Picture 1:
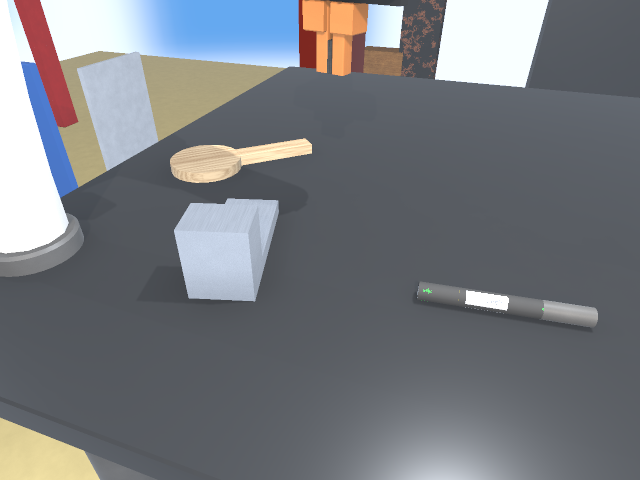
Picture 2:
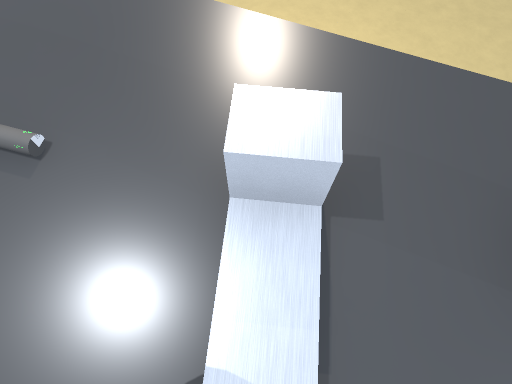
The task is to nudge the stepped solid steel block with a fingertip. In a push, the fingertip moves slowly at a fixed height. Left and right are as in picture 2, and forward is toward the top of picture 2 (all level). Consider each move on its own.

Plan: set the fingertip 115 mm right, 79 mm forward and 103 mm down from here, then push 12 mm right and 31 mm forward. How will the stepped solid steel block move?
It slides, and turns counterclockwise by about 10° (seen from above).

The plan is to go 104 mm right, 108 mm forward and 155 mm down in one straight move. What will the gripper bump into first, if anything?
The stepped solid steel block

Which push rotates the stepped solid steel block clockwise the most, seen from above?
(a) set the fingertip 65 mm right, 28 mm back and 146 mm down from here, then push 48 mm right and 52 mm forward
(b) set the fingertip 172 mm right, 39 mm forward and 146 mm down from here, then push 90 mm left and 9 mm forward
(b)

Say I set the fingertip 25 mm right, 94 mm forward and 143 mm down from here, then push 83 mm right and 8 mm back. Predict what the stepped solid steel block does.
It slides, and turns counterclockwise by about 40° (seen from above).
